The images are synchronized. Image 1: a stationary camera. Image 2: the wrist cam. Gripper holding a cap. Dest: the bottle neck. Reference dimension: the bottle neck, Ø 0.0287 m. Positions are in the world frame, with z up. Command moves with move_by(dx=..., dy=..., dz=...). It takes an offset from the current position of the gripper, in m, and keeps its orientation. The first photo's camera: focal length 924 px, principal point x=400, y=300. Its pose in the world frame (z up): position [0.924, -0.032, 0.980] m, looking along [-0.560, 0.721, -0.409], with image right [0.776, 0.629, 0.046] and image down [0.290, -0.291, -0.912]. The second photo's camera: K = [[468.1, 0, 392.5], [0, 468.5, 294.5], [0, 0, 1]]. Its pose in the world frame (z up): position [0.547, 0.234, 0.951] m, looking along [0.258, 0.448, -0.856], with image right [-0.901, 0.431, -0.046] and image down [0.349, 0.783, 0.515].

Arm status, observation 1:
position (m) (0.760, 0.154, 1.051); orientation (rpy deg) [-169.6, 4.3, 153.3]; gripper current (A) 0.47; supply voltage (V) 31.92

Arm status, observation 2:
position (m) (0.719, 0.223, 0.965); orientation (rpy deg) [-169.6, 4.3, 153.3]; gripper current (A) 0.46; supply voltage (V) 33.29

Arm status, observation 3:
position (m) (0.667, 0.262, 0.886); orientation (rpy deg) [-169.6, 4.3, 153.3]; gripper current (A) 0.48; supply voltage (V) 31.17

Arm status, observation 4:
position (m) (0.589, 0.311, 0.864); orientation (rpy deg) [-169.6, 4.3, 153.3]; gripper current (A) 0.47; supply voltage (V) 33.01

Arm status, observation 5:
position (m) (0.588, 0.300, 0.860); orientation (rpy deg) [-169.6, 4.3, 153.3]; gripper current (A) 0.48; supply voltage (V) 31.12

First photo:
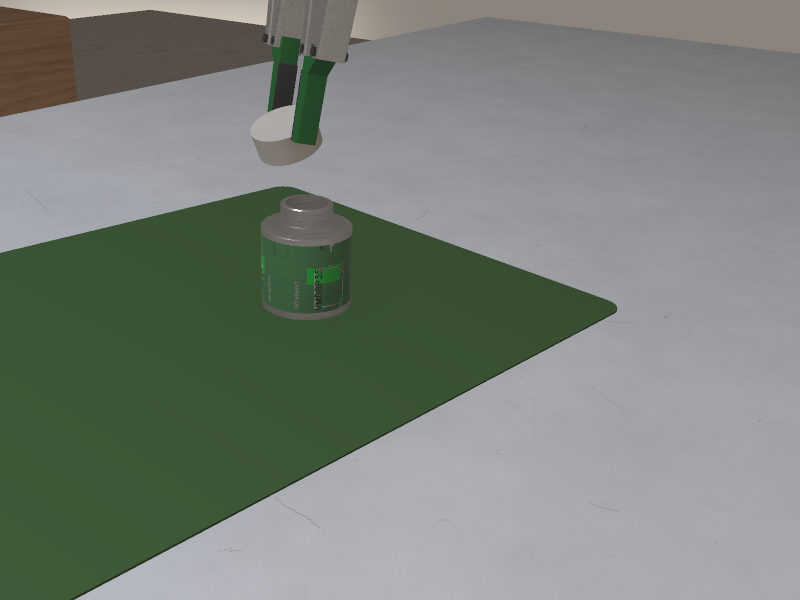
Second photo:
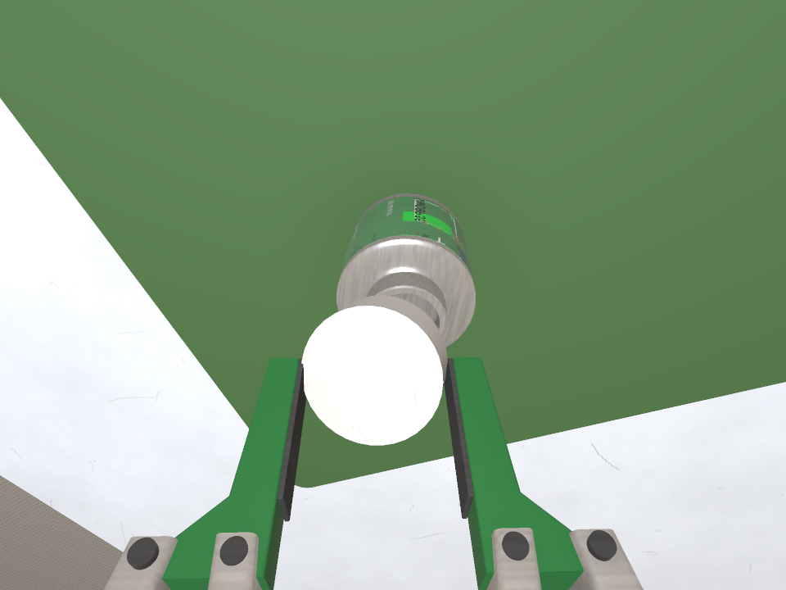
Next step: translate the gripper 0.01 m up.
move_by(dx=0.000, dy=0.000, dz=0.010)
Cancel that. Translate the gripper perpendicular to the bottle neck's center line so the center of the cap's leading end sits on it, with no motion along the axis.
move_by(dx=0.000, dy=0.012, dz=0.000)
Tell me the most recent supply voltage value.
31.12 V
